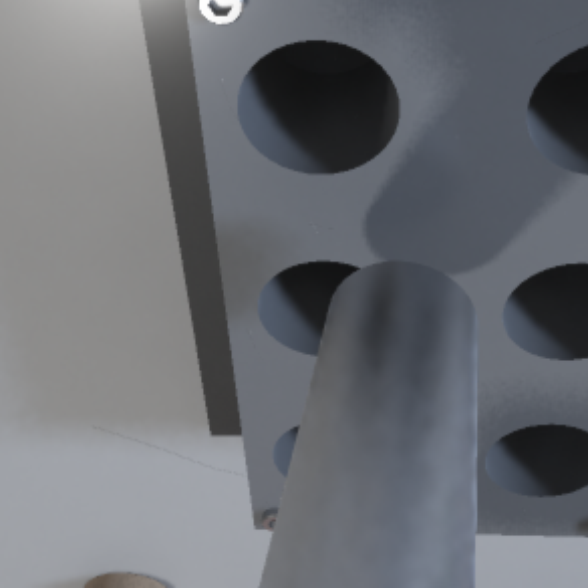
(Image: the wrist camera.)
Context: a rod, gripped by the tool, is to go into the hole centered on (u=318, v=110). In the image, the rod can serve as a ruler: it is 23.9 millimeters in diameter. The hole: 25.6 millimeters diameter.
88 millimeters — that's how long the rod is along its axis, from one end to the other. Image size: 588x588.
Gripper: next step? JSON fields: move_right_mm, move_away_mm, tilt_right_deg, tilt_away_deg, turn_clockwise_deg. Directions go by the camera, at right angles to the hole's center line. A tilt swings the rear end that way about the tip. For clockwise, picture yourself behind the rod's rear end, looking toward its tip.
{"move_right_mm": -13.7, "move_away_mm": -29.7, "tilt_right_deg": 7, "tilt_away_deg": 9, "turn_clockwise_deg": 0}
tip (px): x=402, y=323
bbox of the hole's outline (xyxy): [237, 40, 399, 173]
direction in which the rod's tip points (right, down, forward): [0.16, -0.43, 0.89]
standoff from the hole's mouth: 16.5 mm
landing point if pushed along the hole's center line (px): x=399, y=251
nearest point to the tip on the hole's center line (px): x=312, y=177
